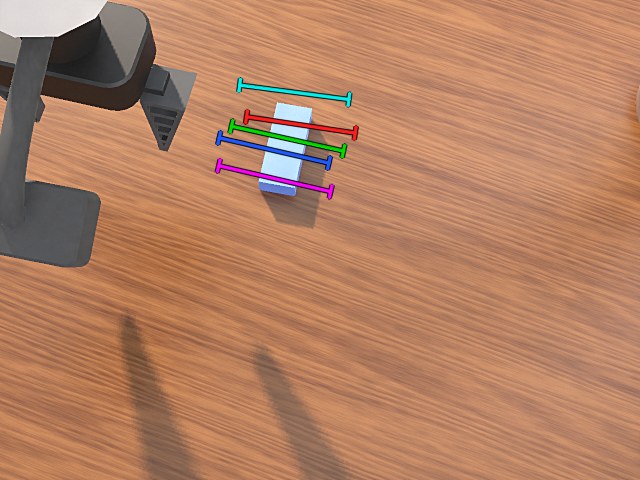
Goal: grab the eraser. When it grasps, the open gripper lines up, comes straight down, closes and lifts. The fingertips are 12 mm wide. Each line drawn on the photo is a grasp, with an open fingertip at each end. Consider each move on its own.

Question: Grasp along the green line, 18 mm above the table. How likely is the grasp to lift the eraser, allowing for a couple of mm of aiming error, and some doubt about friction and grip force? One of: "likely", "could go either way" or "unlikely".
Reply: unlikely

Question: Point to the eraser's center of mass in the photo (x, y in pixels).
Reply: (285, 148)

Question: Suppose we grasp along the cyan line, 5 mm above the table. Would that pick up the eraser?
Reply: No
